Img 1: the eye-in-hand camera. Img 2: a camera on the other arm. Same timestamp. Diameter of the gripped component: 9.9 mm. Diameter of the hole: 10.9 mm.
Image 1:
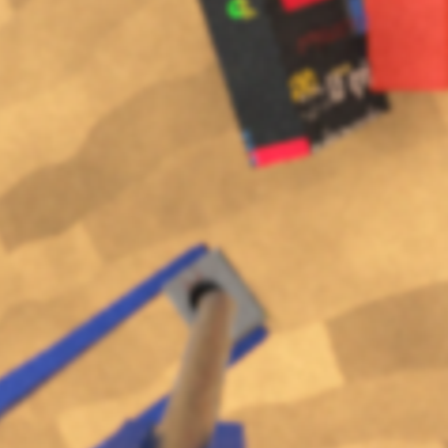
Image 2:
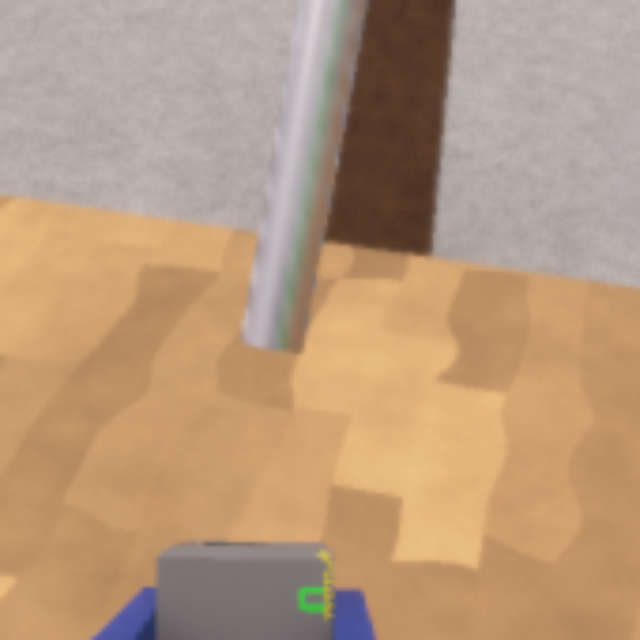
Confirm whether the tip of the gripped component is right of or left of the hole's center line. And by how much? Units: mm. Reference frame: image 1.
Right, 3.3 mm

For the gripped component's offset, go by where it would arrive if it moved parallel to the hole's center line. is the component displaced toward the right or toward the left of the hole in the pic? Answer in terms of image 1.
toward the right

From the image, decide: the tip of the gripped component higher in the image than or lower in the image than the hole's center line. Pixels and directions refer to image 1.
Lower

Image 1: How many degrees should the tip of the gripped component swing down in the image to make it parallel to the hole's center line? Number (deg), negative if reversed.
+15

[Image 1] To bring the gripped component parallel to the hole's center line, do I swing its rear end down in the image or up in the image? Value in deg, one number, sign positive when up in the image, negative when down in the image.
+15

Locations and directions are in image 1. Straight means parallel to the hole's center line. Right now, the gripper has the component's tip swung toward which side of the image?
Right

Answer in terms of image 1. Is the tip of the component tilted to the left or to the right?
The tip is tilted to the right.

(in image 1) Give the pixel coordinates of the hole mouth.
[206, 298]

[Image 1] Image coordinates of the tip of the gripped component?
[217, 309]

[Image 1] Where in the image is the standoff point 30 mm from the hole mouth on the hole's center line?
[205, 291]

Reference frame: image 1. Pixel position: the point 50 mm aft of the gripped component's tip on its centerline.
[205, 360]

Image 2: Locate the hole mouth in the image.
[233, 544]

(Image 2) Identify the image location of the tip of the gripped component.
[271, 347]

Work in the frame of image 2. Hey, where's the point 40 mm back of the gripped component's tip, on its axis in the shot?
[319, 72]

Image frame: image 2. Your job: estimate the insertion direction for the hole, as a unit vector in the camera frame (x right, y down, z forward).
[-0.01, 1.00, 0.03]

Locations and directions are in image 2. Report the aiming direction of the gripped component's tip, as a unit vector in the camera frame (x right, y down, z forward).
[-0.19, 0.96, 0.22]

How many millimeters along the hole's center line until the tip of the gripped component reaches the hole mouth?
30.4 mm

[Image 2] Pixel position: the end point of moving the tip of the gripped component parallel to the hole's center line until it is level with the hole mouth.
[269, 544]

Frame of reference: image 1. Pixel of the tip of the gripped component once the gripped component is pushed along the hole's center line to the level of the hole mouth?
[217, 314]

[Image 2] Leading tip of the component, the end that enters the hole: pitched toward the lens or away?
Away

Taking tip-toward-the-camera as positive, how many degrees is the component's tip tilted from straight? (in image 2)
-12 degrees
